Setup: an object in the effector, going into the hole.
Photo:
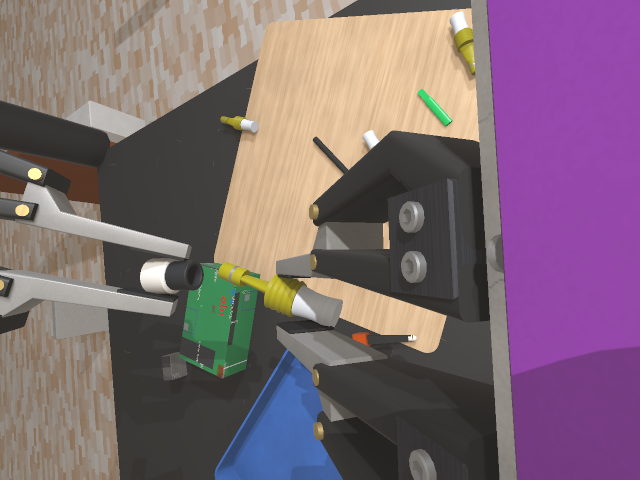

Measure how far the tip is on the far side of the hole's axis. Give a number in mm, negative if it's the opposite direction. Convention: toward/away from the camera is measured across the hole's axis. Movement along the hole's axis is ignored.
+18.0

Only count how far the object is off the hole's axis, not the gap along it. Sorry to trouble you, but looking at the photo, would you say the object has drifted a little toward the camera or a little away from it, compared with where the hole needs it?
away

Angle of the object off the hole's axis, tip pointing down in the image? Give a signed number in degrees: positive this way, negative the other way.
-20

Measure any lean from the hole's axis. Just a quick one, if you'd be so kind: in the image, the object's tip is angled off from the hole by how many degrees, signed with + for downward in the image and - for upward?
-20°

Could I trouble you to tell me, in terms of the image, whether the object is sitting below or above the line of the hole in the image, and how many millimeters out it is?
Above, 2.3 mm

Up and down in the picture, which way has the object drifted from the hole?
Up
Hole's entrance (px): (195, 275)
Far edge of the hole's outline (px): (201, 275)
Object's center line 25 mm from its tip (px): (267, 287)
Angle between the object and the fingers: 54 degrees
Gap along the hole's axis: 2.7 mm
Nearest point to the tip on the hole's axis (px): (200, 275)
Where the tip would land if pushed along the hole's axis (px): (219, 270)
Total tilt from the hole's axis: 20 degrees
